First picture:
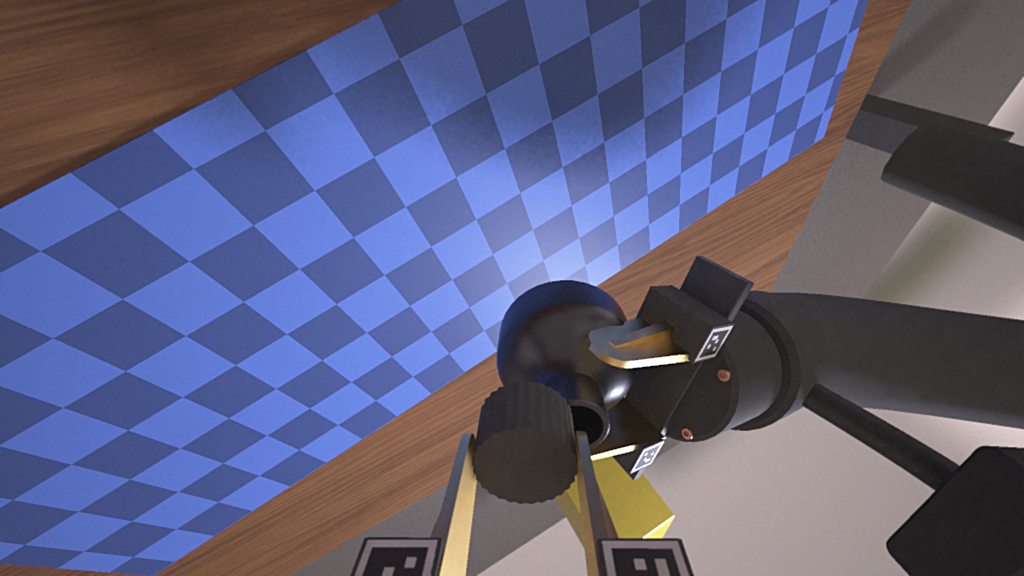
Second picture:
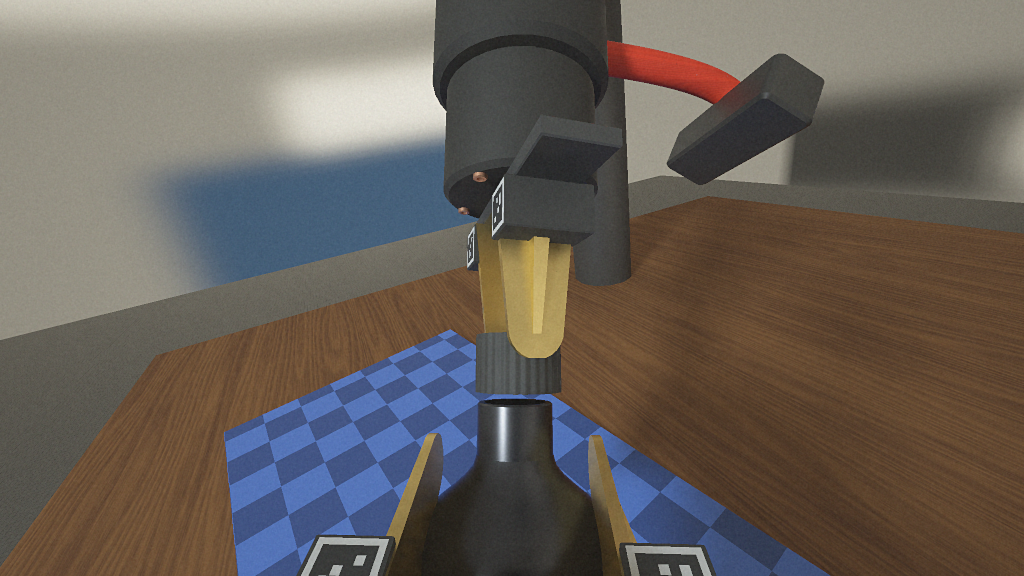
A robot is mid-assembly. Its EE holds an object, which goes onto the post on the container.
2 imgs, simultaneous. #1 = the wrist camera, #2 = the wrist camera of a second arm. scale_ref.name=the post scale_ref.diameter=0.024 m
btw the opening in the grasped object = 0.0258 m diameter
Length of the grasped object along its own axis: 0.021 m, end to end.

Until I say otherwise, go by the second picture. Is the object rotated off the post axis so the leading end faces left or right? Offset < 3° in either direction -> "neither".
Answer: neither

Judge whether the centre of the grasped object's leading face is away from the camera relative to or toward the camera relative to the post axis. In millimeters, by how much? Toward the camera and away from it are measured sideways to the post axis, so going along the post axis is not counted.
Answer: Away, 18.2 mm

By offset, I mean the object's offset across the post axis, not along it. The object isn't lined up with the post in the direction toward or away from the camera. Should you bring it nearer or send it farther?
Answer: Nearer

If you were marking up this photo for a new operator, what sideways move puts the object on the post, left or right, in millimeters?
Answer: Left, 1.2 mm

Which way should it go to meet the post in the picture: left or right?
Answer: Left
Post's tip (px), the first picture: [575, 427]
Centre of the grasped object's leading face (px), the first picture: [525, 418]
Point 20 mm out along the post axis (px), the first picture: [581, 475]
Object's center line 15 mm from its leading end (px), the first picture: [525, 453]
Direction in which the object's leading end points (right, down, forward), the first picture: [0.05, -0.42, 0.91]
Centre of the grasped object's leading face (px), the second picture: [518, 391]
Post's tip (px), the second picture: [514, 401]
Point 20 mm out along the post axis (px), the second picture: [514, 339]
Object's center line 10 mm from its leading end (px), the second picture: [518, 363]
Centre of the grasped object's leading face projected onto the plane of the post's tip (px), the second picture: [518, 396]
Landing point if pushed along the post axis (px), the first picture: [525, 414]

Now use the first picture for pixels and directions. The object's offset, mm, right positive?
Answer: -17.0 mm
